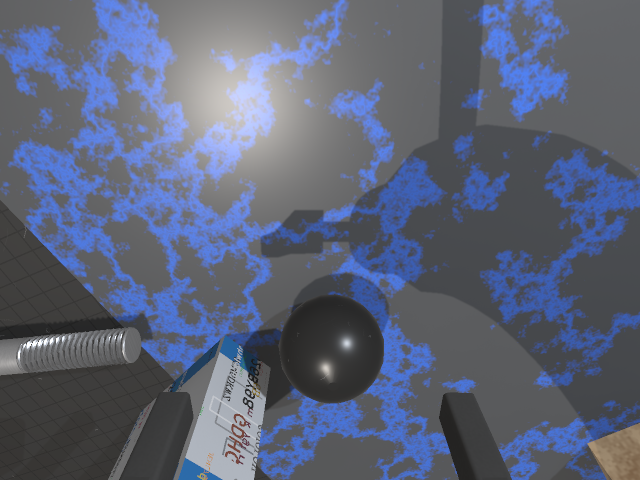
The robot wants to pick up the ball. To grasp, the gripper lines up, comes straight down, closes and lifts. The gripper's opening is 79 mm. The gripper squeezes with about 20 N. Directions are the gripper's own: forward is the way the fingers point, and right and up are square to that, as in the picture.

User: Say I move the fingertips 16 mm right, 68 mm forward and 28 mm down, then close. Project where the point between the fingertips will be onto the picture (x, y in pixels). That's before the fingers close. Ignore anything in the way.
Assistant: [349, 339]

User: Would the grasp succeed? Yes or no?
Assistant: Yes
